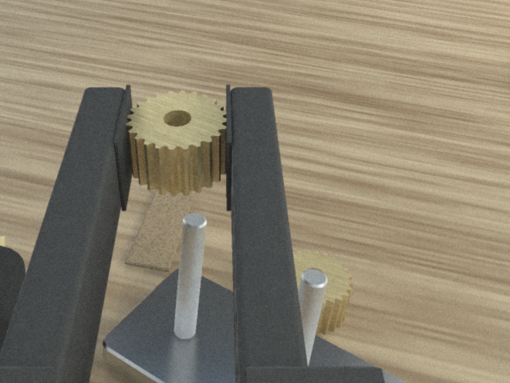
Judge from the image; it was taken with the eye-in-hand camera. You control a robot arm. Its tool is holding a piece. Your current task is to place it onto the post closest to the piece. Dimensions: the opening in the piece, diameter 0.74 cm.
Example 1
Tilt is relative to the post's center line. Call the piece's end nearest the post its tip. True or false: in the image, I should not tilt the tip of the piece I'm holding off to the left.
False
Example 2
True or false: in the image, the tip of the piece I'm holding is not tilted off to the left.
True
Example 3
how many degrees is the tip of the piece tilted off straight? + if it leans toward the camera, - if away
-7°
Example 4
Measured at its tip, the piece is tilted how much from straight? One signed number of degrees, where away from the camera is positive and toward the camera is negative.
+7°
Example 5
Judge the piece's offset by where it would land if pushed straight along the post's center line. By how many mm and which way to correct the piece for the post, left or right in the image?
6 mm right
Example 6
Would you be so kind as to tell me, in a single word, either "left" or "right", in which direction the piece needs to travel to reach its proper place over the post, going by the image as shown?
right
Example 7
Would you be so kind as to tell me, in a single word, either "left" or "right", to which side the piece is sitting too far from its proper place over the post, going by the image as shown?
left
